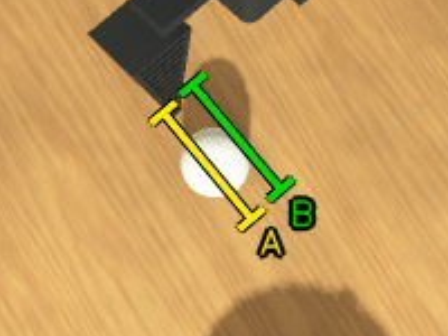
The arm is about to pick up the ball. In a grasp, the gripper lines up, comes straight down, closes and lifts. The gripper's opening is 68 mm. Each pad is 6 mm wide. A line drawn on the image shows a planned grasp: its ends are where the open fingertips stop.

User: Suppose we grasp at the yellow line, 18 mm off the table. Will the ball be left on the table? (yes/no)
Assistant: no
